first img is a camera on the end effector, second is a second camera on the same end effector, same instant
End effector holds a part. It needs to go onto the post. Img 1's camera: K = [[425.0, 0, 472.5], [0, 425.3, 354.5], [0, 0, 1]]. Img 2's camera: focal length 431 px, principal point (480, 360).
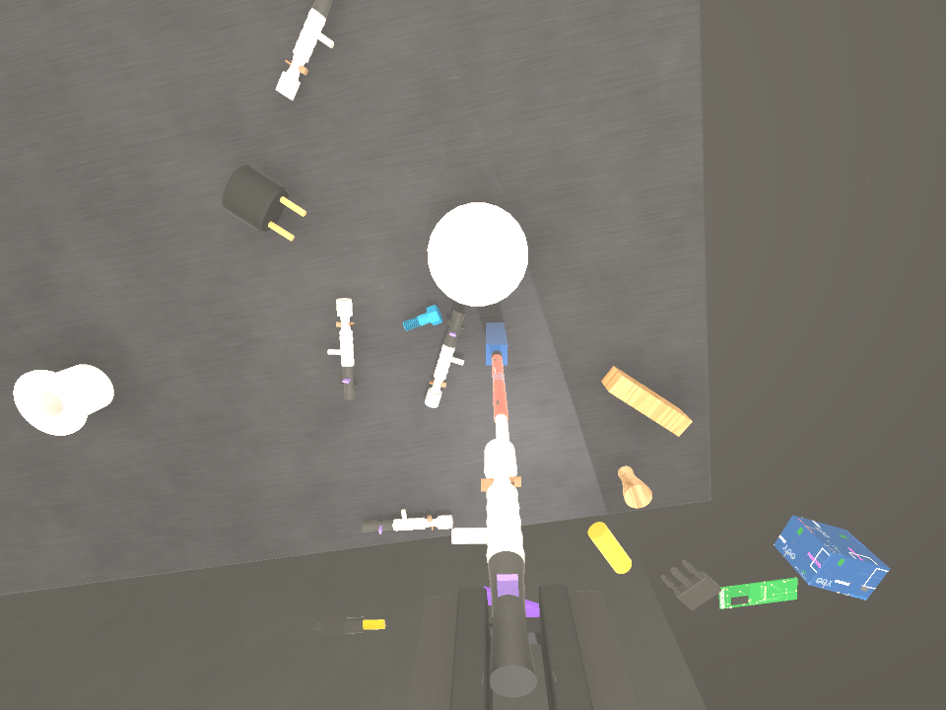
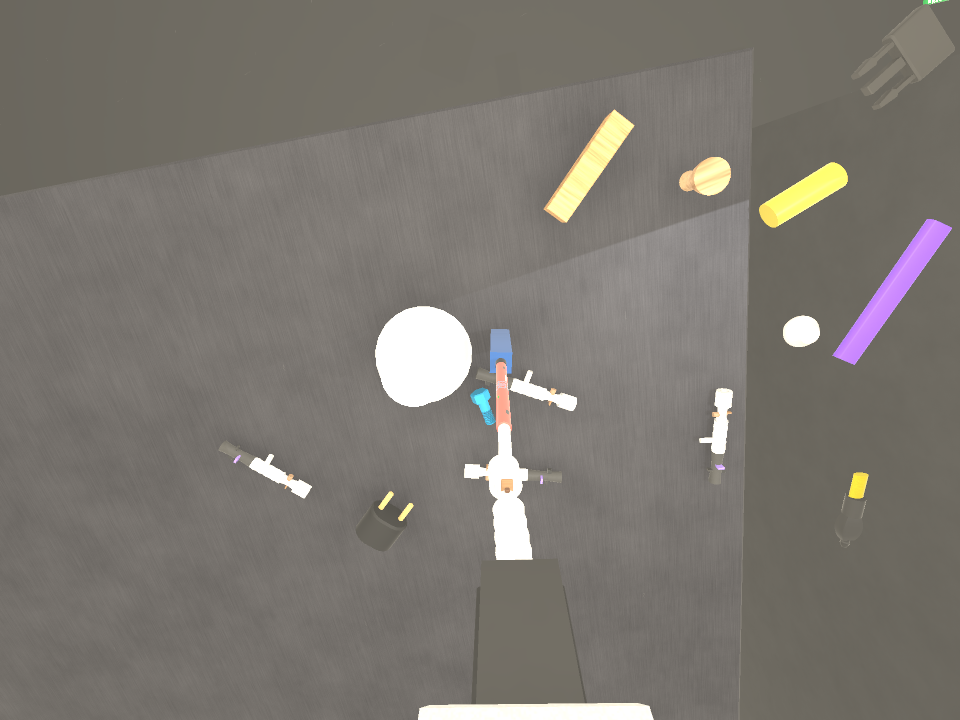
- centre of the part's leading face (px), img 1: (499, 451)
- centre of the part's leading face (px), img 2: (503, 467)
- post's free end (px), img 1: (503, 443)
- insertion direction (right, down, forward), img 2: [0.03, -0.31, 0.95]
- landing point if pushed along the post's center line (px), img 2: (503, 456)
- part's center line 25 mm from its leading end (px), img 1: (502, 496)

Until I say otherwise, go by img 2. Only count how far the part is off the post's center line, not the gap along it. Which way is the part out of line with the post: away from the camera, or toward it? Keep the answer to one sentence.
It is out of line away from the camera.
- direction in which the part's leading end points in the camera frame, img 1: [0.03, -0.35, 0.94]

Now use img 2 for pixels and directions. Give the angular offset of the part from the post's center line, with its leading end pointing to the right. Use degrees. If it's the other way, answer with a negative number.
-3

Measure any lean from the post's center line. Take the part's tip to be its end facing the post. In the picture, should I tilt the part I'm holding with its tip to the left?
No
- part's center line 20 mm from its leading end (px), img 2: (507, 501)
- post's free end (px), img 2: (505, 453)
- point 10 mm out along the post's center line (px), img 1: (504, 457)

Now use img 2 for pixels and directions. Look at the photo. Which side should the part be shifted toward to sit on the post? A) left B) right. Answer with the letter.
B

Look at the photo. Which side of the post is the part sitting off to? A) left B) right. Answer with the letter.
A
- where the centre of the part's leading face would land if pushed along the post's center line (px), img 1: (499, 441)
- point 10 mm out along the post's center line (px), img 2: (505, 467)

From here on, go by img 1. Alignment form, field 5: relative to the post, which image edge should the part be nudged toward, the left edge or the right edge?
Right edge

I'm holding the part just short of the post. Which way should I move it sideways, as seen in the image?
Right.
